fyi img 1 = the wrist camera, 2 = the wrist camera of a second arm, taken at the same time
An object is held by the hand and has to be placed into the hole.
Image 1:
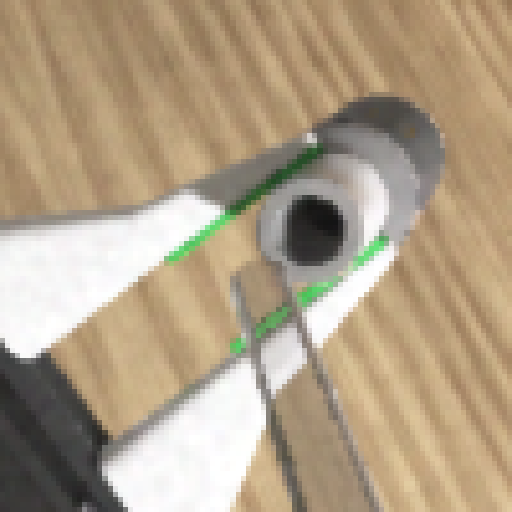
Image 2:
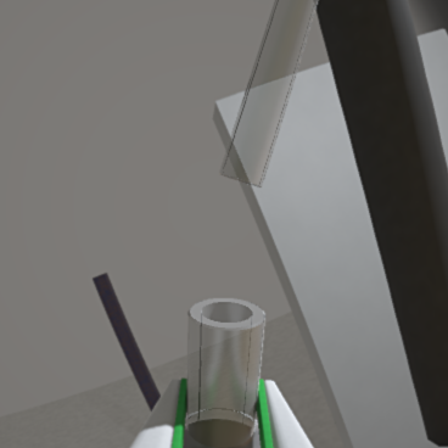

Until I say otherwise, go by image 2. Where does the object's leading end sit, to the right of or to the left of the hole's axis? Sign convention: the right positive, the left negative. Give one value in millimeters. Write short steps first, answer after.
Tip at [240, 180], hole at [226, 311]
Gap along the axis ≈ 28.0 mm
Pushed straight in, it lands at [233, 319]
Its miss has a component of 6.8 px to the right
Scale that way ≈ 4.88 px/mm
Offset = 6.8 / 4.88 = 1.4 mm
Answer: 1.4
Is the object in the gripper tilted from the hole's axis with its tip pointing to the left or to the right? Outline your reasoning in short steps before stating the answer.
Tip at [240, 180]
30 mm back along its center line: [285, 35]
If it were straight, that would be at [245, 20]
The difference has a component of 41.5 px to the right
At about 5.25 px/mm, that's 41.5 / 5.25 = 7.9 mm
Its rear end leans asin(7.9 / 30) = 15° that way, so its tip points to the left
Answer: Left
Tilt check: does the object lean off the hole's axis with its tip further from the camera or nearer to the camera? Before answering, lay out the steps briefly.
If it were straight, the object would be seen about 84° from end-on
It's seen about 93° from end-on
Its rear end leans 93 - 84 = 9° further from the camera, so its tip points nearer to the camera
Answer: Nearer
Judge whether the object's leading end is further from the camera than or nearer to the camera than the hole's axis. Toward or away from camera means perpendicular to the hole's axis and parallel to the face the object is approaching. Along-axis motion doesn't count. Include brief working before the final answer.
Image 2: tip at [240, 180], hole at [226, 311]
Image 1: tip at [260, 287], hole at [309, 231]
Let g be the gap along the axis, d the offset away from image 2's camera, and s the offset to the right in image 2
s ≈ 1.4 mm
In image 2 it looks 24.0 mm out along the axis: 0.91 g + 0.41 d = 24.0
In image 1 it looks 9.9 mm out along the axis: 0.21 g - 0.96 d + 0.2 s = 9.9
Solving: g = 28.1 mm, d = -3.9 mm
Answer: Nearer
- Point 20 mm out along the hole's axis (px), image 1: [287, 253]
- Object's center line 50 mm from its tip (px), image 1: [311, 433]
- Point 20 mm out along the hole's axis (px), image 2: [231, 218]
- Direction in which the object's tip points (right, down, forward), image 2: [-0.31, 0.95, 0.02]
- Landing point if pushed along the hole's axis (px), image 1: [293, 252]
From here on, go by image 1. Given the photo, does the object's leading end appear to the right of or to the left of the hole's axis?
Left
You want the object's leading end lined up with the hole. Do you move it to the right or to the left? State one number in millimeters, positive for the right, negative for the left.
2.4
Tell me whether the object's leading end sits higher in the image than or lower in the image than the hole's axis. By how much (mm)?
Lower, 3.2 mm
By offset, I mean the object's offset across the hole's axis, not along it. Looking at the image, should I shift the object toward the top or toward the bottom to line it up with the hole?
Shift it toward the top of the image.
